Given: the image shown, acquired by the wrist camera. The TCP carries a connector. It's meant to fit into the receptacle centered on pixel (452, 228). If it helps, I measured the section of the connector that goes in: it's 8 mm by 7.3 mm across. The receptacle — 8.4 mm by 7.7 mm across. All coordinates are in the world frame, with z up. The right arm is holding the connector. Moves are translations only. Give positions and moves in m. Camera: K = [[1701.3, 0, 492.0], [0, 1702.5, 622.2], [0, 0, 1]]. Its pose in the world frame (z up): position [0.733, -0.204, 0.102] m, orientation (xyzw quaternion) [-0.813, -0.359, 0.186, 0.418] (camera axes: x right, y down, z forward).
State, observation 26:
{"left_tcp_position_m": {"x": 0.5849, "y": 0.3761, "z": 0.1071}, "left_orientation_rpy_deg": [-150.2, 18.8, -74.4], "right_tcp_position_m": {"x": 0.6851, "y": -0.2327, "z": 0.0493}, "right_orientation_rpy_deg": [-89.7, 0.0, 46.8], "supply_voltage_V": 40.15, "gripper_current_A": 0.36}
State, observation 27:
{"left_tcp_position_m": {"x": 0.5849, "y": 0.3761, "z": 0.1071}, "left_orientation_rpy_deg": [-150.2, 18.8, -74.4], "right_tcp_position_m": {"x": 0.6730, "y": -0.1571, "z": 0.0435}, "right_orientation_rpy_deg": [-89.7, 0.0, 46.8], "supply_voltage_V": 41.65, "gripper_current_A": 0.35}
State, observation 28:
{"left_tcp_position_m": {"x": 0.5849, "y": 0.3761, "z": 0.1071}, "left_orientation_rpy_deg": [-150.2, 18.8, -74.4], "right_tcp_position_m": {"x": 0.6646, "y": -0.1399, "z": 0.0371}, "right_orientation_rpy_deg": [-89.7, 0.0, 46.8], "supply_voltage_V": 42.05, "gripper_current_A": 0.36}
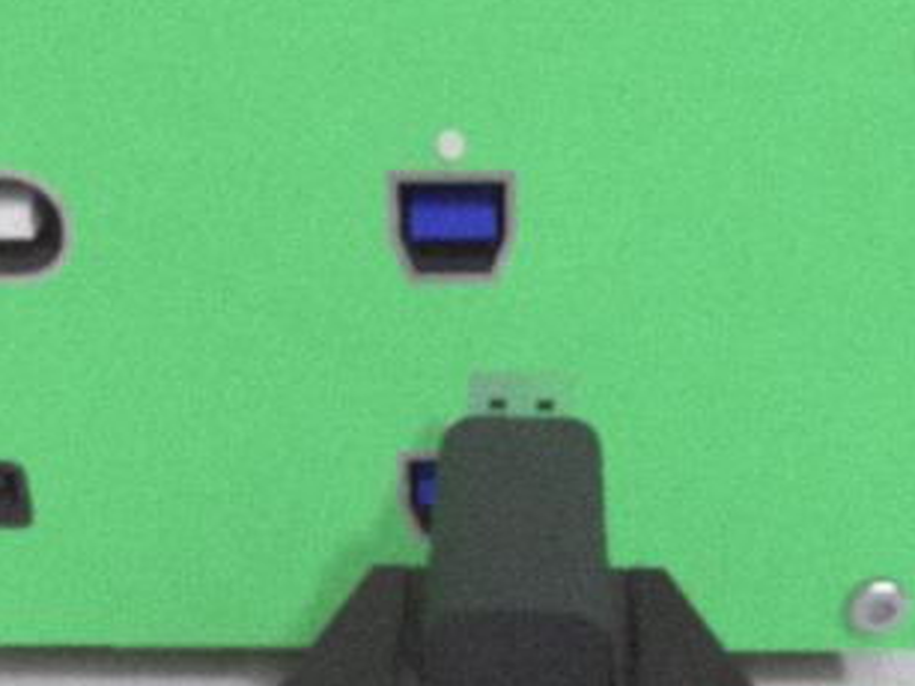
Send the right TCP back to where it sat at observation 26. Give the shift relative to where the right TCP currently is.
{"x": 0.0205, "y": -0.0928, "z": 0.0122}
